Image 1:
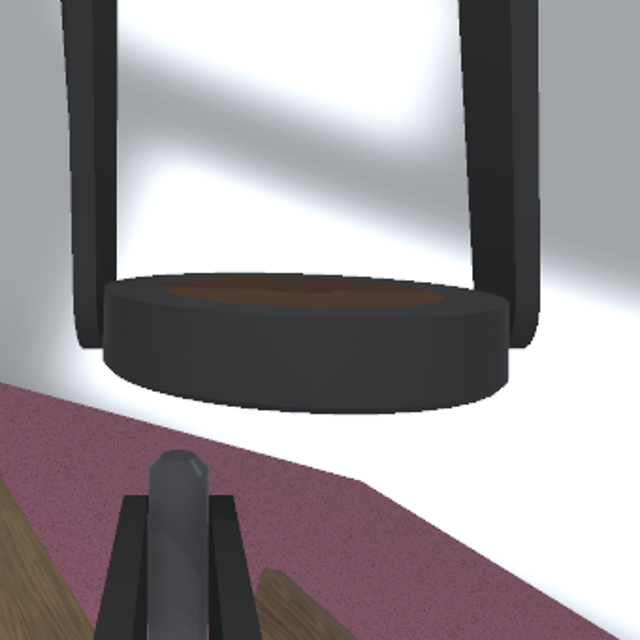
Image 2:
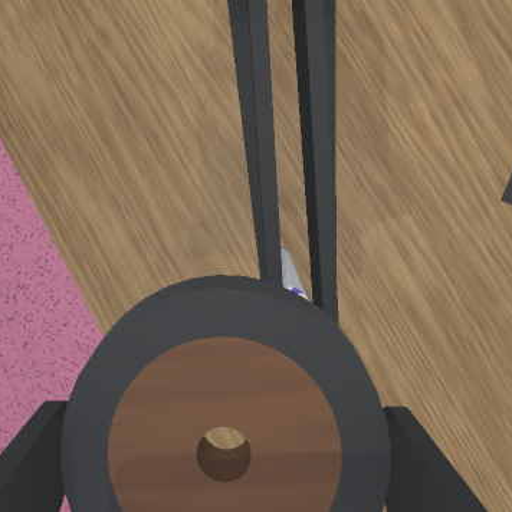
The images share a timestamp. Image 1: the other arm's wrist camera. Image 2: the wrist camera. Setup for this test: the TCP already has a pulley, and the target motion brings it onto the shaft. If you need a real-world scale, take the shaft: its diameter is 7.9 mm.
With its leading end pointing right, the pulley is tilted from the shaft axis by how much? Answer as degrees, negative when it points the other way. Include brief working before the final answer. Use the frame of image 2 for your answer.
Leading end at (226,424)
10 mm back along its center line: (223,454)
If it were straight, that would be at (224,454)
The difference has a component of 1.1 px left
At about 6.21 px/mm, that's 1.1 / 6.21 = 0.2 mm
Its back end leans asin(0.2 / 10) = 1° that way, so its leading end points right
Answer: 1
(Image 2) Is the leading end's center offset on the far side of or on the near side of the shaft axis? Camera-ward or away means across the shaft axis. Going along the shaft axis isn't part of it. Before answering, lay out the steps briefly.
Image 2: leading end at (226,424), shaft at (309,374)
Image 1: leading end at (298,363), shaft at (178,455)
Let g be the gap along the axis, d the offset away from image 2's camera, and s the offset to the right in image 2
s ≈ -16.5 mm
In image 2 it looks 4.1 mm out along the axis: 0.39 g + 0.91 d + 0.15 s = 4.1
In image 1 it looks 11.7 mm out along the axis: 0.95 g + 0.3 d - 0.02 s = 11.7
Solving: g = 11.2 mm, d = 2.4 mm
Answer: far side
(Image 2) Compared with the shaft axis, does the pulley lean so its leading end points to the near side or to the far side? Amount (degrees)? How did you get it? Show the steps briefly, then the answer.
If it were straight, the pulley would be seen about 26° from end-on
It's seen about 26° from end-on
Its back end leans 26 - 26 = 0°
Answer: 0 deg
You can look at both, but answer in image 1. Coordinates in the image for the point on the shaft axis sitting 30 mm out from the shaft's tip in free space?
(179,224)
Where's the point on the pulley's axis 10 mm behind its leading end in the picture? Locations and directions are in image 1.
(299,289)
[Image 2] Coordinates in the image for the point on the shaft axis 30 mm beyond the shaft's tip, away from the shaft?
(333,457)
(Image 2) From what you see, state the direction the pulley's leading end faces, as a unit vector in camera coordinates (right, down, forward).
[0.04, 0.02, 1.00]
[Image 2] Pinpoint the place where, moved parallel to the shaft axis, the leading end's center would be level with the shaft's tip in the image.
(227,396)
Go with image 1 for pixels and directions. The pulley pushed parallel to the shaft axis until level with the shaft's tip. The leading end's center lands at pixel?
(298,446)
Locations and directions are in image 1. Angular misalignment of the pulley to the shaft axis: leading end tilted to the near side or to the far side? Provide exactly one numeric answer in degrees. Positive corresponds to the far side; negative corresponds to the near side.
0
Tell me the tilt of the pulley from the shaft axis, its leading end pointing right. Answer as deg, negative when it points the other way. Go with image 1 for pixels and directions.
-1
